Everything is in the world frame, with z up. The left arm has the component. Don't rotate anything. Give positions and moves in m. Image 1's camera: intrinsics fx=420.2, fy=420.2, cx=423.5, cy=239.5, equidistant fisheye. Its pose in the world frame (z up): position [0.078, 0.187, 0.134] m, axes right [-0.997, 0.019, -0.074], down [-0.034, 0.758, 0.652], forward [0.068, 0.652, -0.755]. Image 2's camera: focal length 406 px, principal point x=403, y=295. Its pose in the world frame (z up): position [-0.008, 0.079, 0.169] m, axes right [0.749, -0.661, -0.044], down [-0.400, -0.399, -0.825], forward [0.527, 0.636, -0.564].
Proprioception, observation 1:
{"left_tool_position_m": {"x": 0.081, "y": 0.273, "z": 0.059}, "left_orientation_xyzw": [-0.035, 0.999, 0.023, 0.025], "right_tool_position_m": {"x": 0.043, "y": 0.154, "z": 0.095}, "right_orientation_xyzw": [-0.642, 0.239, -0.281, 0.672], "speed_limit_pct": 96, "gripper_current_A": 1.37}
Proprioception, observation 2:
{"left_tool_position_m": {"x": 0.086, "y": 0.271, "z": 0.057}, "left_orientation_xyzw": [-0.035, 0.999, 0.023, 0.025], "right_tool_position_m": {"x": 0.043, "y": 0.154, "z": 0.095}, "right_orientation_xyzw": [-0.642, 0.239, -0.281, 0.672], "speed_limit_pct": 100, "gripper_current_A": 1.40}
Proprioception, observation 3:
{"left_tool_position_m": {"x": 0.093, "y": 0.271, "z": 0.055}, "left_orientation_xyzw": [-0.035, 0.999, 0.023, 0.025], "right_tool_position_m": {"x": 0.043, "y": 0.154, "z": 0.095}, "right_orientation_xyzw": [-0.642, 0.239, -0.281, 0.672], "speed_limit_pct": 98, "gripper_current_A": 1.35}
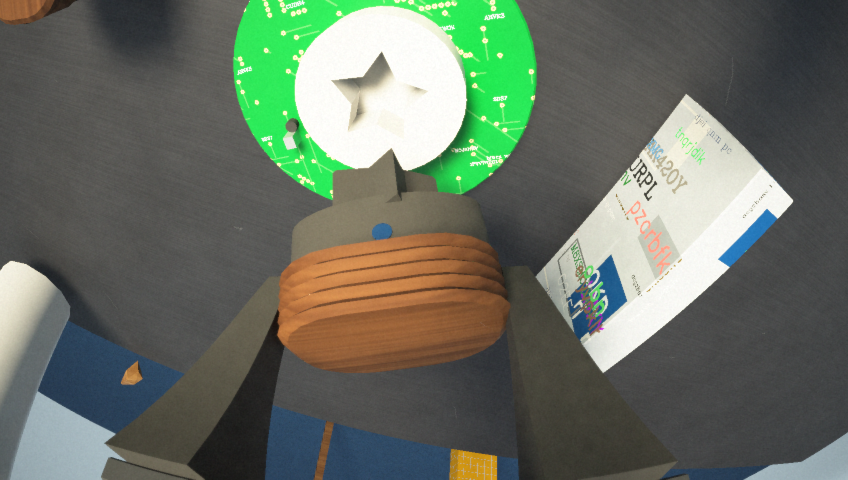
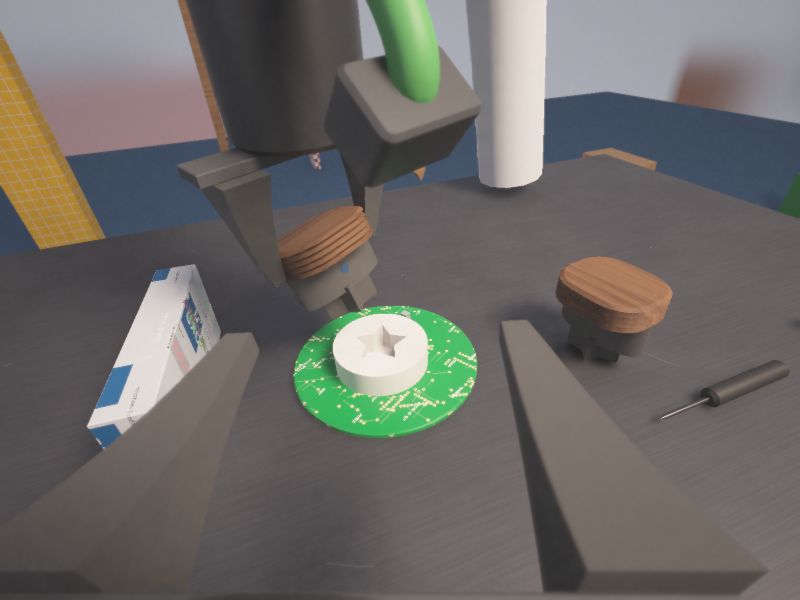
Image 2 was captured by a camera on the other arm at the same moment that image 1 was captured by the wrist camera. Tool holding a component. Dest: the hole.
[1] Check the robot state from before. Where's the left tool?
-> {"x": 0.093, "y": 0.271, "z": 0.055}

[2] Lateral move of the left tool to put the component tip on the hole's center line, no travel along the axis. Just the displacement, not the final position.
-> {"x": 0.003, "y": -0.021, "z": 0.000}

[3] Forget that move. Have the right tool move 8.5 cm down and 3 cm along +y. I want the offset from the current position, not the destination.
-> {"x": 0.000, "y": 0.030, "z": -0.085}
